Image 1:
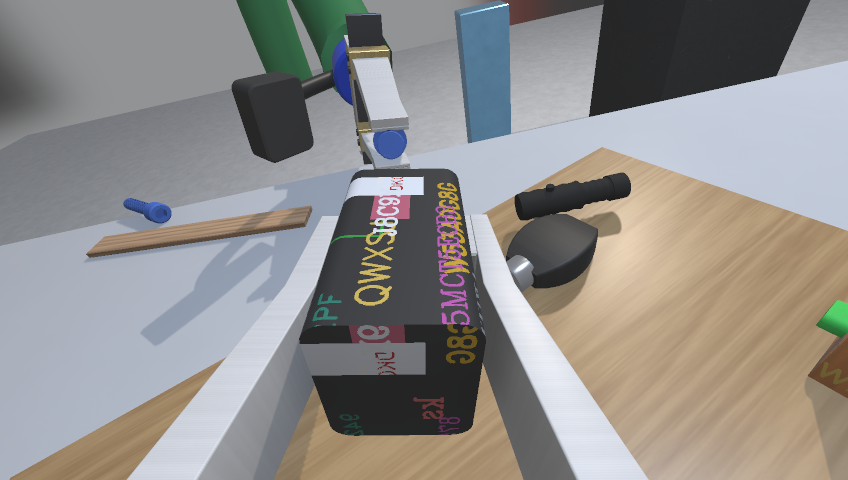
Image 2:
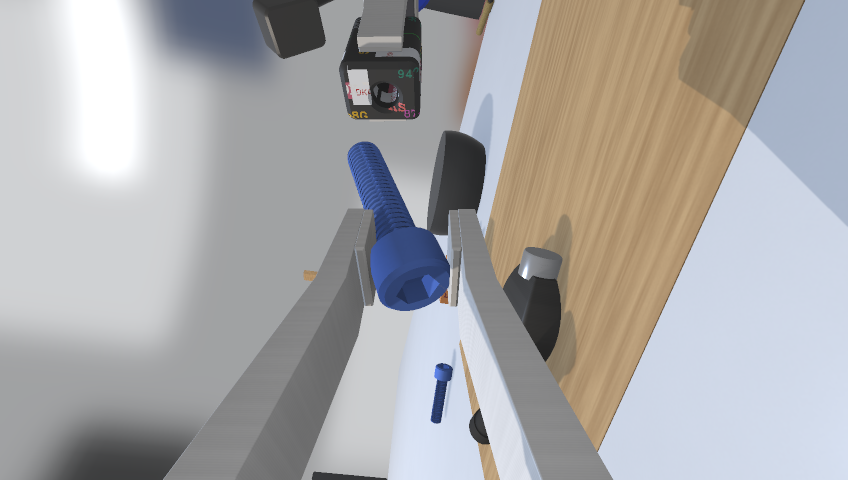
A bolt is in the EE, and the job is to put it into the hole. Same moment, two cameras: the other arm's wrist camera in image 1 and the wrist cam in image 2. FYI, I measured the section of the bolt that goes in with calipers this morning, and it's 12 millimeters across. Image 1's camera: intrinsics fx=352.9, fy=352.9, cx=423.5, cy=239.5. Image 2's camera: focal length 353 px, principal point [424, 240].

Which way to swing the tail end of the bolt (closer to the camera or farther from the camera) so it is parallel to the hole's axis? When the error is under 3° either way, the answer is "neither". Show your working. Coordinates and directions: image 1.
Tip at [390, 145]
50 mm back along its center line: [390, 140]
If it were straight, that would be at [397, 107]
The difference has a component of 31.8 px farther from the camera
At about 1.82 px/mm, that's 31.8 / 1.82 = 17.5 mm
Its tail end leans asin(17.5 / 50) = 20° that way, so its tip points closer to the camera
=> closer

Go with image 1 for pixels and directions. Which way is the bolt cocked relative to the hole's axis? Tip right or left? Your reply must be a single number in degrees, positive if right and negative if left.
+3

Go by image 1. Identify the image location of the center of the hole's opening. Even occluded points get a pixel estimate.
[411, 226]

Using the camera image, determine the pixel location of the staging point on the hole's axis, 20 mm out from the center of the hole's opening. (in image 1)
[413, 192]

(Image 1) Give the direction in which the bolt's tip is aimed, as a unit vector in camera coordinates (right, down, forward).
[0.10, 0.31, -0.95]

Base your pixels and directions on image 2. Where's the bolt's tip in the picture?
[363, 156]

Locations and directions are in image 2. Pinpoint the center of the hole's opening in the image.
[385, 97]

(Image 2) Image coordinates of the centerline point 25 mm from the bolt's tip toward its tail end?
[381, 198]

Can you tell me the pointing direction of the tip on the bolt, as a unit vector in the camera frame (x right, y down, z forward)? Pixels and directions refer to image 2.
[-0.32, -0.68, 0.66]

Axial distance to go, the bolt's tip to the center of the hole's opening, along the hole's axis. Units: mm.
55.3 mm

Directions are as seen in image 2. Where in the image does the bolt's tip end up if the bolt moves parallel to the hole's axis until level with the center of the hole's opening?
[378, 77]

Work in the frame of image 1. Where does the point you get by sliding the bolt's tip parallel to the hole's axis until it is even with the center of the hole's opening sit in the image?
[378, 220]
